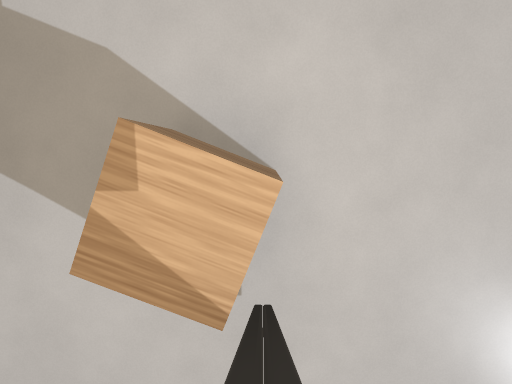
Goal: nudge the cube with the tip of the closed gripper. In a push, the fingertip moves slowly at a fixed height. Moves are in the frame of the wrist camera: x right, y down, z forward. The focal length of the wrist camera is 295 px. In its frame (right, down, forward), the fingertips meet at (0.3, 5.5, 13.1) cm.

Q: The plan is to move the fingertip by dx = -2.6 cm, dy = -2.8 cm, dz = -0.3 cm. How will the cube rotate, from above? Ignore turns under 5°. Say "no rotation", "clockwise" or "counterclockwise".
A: clockwise
